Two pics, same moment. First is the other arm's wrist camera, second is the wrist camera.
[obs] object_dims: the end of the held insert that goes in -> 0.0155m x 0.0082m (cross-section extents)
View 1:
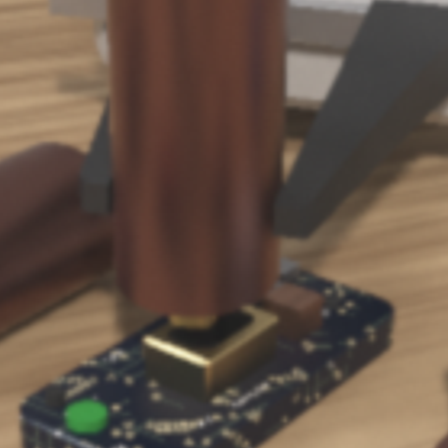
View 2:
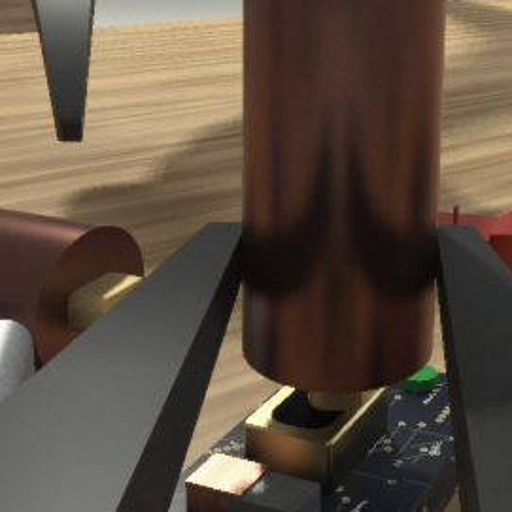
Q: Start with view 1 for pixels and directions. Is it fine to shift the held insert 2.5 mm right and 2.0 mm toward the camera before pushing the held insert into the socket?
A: No. Roll the held insert 23° clockwise, as seen from its rear end. Then make that move, and push it straight in.
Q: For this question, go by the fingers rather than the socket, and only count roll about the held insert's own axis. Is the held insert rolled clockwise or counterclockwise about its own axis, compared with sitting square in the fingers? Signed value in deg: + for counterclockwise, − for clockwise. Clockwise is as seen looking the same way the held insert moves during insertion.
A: 0
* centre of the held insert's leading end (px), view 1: (198, 307)
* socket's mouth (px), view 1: (211, 326)
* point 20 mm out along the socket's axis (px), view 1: (213, 226)
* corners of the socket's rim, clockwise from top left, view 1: (165, 336), (218, 303), (257, 317), (204, 351)
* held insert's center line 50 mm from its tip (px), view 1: (198, 39)
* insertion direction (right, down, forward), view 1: [-0.04, 0.84, 0.54]
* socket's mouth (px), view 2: (318, 400)
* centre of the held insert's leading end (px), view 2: (337, 388)
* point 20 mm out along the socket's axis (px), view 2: (319, 280)
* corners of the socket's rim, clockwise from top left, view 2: (268, 417), (316, 374), (365, 384), (321, 429)
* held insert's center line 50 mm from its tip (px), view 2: (343, 70)
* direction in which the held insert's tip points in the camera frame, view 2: [-0.03, 0.98, 0.19]
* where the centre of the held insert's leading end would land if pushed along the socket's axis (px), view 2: (337, 405)
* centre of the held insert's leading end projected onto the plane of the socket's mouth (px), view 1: (198, 321)
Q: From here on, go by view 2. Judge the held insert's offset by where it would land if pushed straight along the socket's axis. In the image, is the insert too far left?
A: No
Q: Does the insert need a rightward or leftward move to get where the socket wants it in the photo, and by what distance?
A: Leftward, 2.8 mm
